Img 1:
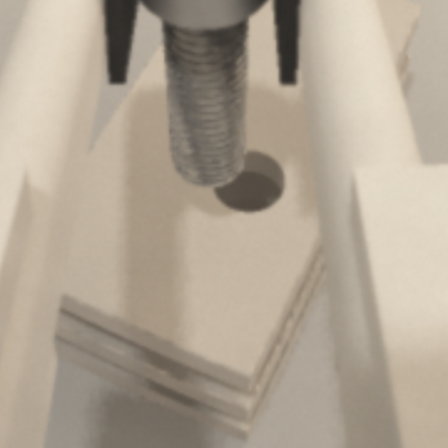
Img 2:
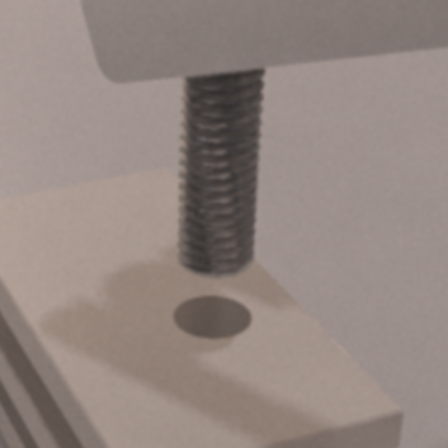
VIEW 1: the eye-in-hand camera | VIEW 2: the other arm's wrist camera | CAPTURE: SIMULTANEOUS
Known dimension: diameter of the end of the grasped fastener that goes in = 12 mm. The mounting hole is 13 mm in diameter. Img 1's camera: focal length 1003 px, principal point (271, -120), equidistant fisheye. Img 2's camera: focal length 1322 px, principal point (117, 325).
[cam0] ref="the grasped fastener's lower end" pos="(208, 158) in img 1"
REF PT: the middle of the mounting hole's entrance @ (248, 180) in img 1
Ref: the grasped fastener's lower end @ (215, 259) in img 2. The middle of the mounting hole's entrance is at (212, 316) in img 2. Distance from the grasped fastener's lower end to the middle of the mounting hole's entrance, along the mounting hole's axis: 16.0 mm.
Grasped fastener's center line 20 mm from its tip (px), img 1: (206, 84)
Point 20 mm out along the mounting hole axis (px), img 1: (250, 116)
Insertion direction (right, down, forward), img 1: [-0.03, 0.75, 0.66]
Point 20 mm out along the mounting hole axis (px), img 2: (216, 209)
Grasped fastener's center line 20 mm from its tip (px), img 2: (220, 140)
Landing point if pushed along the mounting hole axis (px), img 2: (211, 346)
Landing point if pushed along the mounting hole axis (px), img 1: (210, 207)

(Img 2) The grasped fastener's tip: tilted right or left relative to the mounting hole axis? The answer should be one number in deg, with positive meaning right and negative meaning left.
0

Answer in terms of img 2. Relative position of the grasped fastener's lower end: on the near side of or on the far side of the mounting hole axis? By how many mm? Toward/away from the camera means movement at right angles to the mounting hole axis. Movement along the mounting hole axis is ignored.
8.6 mm to the near side

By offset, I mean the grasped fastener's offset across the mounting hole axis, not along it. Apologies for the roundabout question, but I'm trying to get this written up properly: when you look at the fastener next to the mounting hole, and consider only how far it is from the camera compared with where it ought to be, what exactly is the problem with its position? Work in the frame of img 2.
It's too close to the camera
